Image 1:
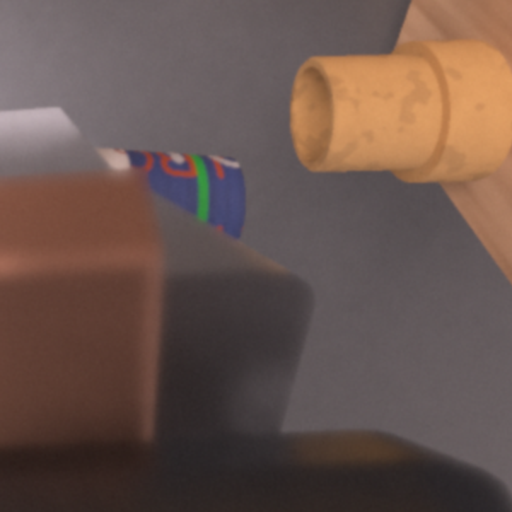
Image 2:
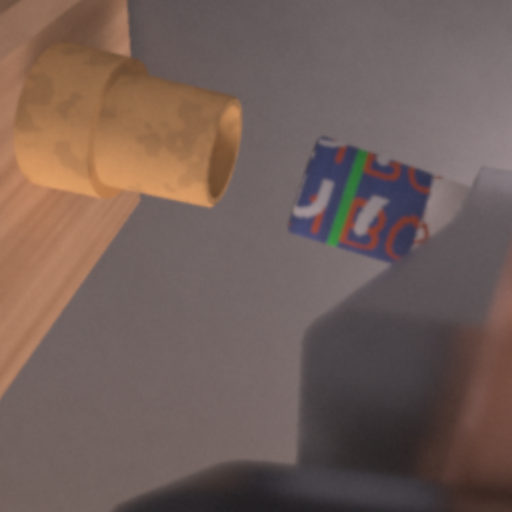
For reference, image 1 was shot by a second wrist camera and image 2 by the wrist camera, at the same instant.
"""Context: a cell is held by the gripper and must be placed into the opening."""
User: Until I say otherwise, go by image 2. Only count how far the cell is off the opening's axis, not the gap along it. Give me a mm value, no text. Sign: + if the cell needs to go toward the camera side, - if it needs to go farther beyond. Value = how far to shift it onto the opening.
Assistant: -14.1
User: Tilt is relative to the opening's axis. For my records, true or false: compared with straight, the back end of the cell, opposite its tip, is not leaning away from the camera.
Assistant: False
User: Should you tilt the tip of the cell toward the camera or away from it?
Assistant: away
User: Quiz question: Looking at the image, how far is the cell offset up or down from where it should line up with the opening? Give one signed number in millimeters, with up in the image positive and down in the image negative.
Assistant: -1.9 mm
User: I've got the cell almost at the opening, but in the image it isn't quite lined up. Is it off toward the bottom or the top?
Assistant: bottom
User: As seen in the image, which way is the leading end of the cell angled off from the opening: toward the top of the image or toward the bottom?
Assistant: top
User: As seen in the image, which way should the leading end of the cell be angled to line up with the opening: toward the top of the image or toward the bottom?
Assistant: bottom
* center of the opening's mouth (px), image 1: (310, 114)
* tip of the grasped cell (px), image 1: (228, 205)
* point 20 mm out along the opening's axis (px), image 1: (180, 117)
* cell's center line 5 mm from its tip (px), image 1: (195, 203)
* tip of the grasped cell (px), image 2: (303, 183)
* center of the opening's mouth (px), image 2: (225, 152)
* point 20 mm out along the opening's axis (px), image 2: (353, 181)
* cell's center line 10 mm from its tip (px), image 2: (373, 205)
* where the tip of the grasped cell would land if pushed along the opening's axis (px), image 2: (196, 159)
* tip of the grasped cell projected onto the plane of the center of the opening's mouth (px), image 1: (326, 203)
